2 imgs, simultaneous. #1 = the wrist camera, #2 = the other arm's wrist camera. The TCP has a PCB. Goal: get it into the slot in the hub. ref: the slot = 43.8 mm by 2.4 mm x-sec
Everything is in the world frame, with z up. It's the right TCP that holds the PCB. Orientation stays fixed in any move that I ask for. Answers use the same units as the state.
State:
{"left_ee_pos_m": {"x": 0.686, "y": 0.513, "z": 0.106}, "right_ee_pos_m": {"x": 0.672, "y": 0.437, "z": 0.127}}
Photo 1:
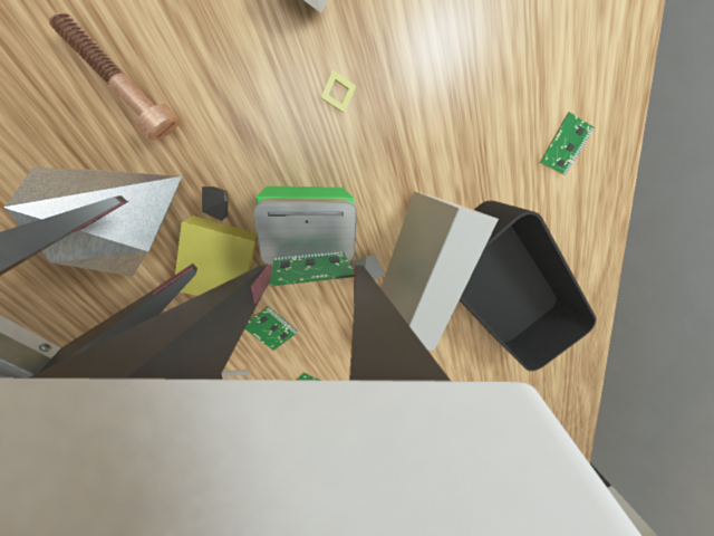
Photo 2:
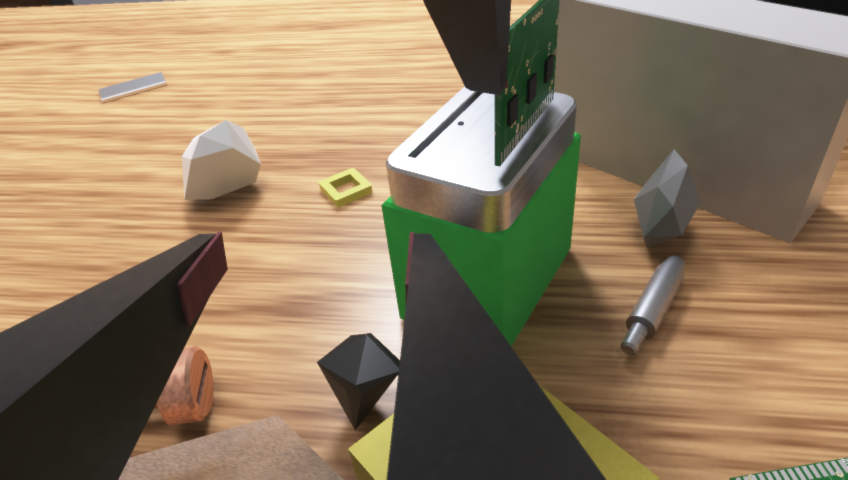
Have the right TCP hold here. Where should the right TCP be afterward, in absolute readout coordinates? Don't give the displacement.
{"x": 0.672, "y": 0.437, "z": 0.127}
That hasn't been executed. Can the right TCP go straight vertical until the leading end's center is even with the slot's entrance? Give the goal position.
{"x": 0.672, "y": 0.437, "z": 0.125}
